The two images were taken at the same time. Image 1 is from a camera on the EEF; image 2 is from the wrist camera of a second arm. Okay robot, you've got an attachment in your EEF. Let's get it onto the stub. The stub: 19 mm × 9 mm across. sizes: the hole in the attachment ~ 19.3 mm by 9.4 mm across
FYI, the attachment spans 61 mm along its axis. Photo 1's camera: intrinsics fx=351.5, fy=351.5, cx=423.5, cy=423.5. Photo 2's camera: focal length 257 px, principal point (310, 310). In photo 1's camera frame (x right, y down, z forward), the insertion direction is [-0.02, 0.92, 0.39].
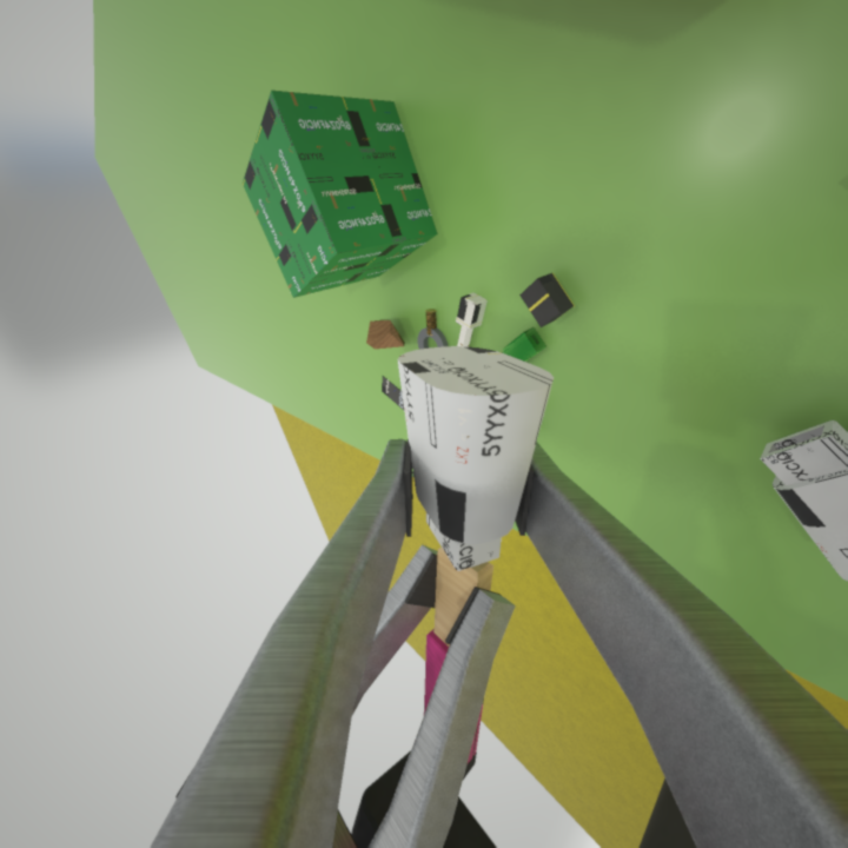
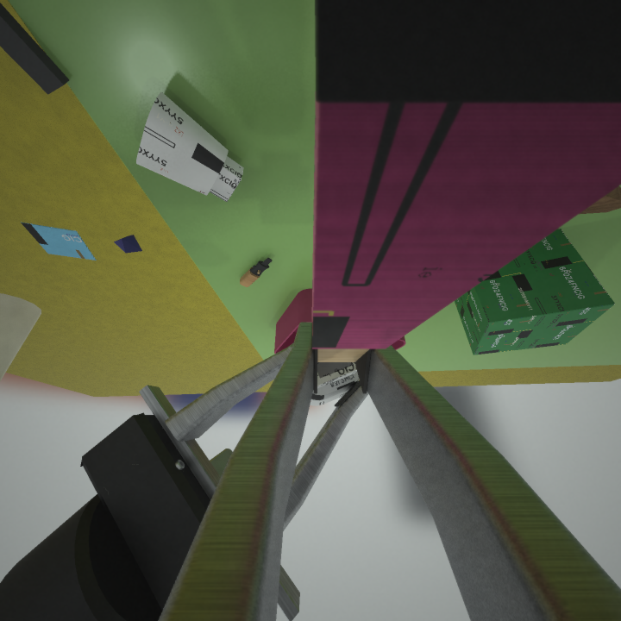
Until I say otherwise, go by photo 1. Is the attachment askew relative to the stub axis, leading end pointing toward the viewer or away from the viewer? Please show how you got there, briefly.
Leading end at (460, 538)
50 mm back along its center line: (466, 403)
If it were straight, that would be at (471, 402)
The difference has a component of 2.1 px toward the viewer
At about 1.14 px/mm, that's 2.1 / 1.14 = 1.8 mm
Its rear end leans asin(1.8 / 50) = 2° that way, so its leading end points away from the viewer
Final answer: Away
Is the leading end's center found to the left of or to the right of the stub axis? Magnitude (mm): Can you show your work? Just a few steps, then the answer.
Leading end at (460, 538), stub at (465, 554)
Gap along the axis ≈ 9.5 mm
Pushed straight on, it lands at (458, 559)
Its miss has a component of 6.0 px to the left
Scale that way ≈ 2.8 px/mm
Offset = 6.0 / 2.8 = 2.1 mm
Final answer: Left, 2.1 mm
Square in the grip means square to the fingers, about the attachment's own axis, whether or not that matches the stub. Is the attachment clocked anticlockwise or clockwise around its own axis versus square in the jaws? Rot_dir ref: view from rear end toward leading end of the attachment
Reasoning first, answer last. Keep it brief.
Across its leading end, its midline runs from (439, 544) to (480, 532)
Square in the fingers, that would run from (437, 538) to (483, 538)
So it's rolled about 22° anticlockwise
Final answer: Anticlockwise
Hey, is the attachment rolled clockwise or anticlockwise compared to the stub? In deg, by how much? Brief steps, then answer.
Across its leading end, its midline runs from (439, 544) to (480, 532)
Matched to the stub, that would run from (444, 549) to (475, 527)
So it's rolled about 21° clockwise
Final answer: Clockwise, 21 deg
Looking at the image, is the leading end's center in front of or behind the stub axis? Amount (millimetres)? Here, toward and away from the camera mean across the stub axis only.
In front, 2.7 mm
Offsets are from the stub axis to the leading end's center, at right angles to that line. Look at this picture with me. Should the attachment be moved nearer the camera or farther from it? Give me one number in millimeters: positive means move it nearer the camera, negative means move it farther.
-2.7 mm
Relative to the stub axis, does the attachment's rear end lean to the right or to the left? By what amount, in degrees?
Left, 1 deg
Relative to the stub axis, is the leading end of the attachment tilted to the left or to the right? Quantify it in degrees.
Right, 1 deg
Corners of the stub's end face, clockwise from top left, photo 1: (442, 546), (454, 538), (489, 562), (477, 572)
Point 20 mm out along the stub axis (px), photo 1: (469, 509)
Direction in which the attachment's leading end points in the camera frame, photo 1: [0.01, 0.91, 0.42]
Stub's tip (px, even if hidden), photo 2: (334, 353)
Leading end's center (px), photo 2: (333, 363)
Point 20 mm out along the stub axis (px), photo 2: (331, 359)
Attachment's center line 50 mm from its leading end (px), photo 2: (327, 376)
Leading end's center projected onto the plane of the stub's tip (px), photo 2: (335, 360)
